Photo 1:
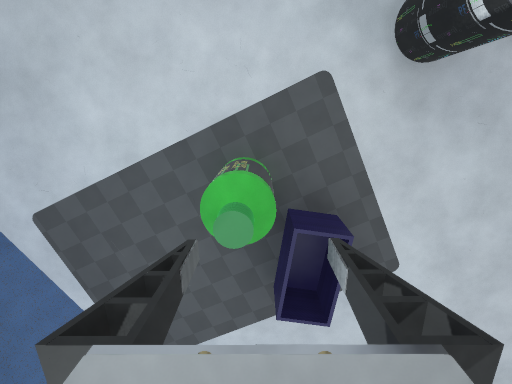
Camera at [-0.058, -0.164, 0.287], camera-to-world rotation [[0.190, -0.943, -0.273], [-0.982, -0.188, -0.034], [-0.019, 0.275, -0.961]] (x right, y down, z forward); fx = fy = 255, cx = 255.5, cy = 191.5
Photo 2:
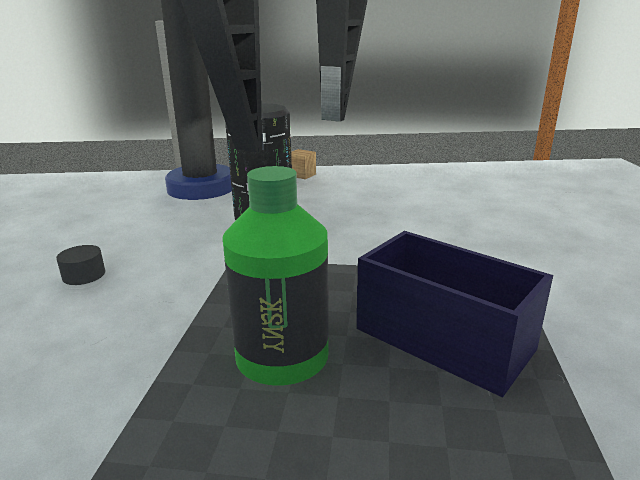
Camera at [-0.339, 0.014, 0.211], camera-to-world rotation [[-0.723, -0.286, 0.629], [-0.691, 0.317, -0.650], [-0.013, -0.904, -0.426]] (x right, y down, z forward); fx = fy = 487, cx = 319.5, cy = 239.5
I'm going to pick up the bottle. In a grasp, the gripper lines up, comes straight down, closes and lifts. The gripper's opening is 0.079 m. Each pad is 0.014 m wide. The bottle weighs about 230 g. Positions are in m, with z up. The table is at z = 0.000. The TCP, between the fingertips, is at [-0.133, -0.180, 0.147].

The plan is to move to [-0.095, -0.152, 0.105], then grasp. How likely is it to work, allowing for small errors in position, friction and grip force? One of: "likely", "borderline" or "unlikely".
unlikely

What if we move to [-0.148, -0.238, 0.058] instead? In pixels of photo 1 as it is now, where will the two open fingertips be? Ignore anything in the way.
[277, 229] and [359, 228]

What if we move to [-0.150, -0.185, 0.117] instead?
[211, 252] and [317, 251]

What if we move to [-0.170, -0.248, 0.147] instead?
[292, 317] and [413, 317]

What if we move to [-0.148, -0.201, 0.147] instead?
[228, 276] and [353, 275]
